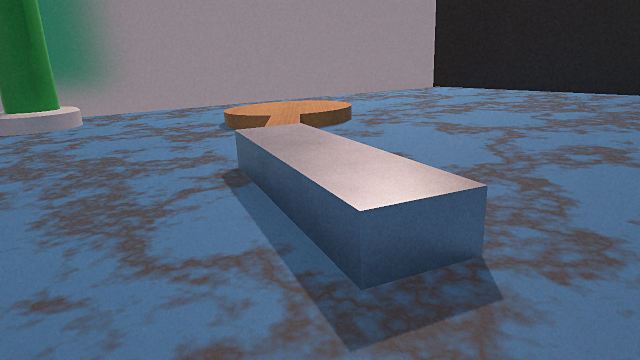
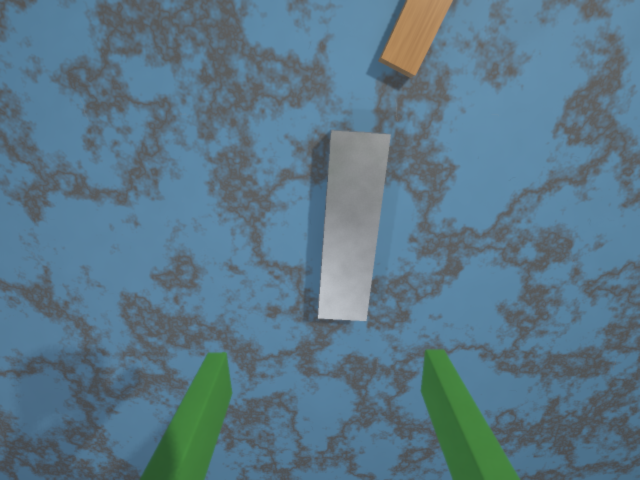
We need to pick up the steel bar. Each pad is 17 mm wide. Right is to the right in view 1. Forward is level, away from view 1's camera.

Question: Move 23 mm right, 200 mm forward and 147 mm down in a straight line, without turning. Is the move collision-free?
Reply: Yes.
